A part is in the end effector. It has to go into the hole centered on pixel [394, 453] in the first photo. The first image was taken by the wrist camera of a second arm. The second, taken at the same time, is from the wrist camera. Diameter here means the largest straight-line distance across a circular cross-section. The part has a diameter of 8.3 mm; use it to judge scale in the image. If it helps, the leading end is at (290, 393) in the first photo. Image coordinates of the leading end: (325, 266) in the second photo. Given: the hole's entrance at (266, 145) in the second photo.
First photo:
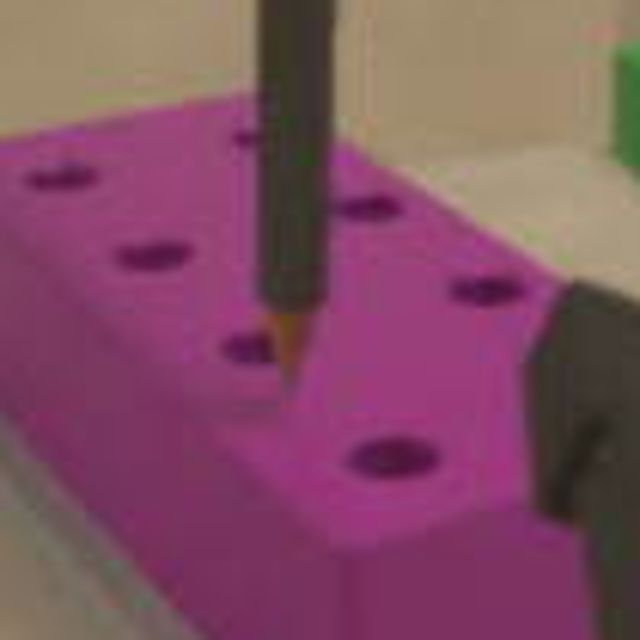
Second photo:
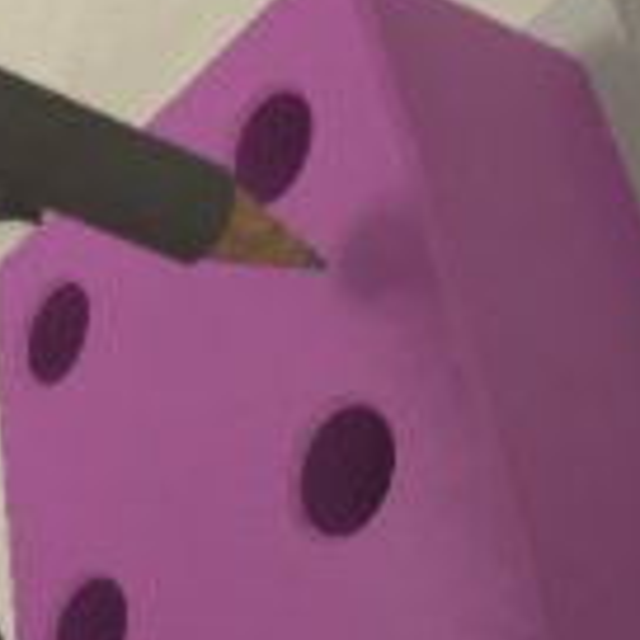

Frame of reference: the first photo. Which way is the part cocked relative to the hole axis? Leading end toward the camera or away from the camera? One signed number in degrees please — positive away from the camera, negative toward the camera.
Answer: +5
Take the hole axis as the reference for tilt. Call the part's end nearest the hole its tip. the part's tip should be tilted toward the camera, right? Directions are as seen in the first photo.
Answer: yes
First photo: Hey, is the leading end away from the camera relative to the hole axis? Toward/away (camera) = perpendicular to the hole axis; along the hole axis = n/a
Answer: Yes
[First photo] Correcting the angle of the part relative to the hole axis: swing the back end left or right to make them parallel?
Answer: Left
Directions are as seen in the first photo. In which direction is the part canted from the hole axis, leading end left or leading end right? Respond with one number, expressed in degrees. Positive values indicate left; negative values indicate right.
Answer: +4
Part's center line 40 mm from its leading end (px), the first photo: (296, 70)
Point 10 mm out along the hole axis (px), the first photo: (392, 374)
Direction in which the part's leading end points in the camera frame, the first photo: [-0.09, 0.82, 0.57]
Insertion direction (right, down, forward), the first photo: [-0.02, 0.86, 0.51]
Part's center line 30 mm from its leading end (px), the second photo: (22, 137)
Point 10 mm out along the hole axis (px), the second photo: (181, 113)
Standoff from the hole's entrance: 1.6 mm
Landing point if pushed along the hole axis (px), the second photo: (339, 270)
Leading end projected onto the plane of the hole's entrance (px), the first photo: (290, 404)
